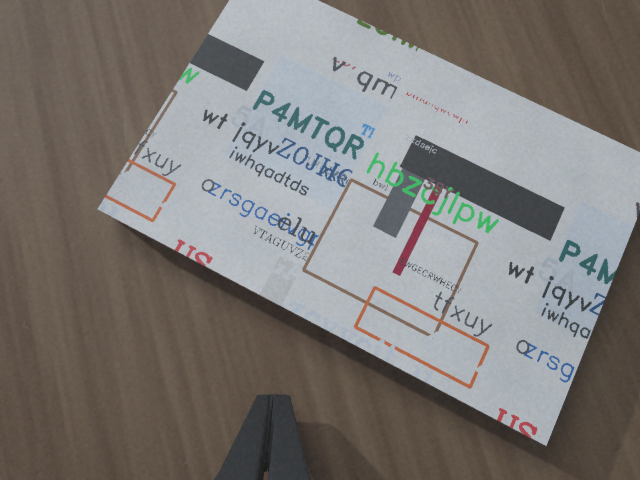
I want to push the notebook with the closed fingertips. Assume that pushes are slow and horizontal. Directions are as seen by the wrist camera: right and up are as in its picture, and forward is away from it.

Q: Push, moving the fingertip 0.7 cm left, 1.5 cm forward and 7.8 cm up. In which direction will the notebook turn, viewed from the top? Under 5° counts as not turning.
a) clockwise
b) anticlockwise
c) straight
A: a

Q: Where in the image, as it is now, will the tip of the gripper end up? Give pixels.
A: (255, 129)

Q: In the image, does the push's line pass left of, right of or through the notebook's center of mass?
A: Left of it
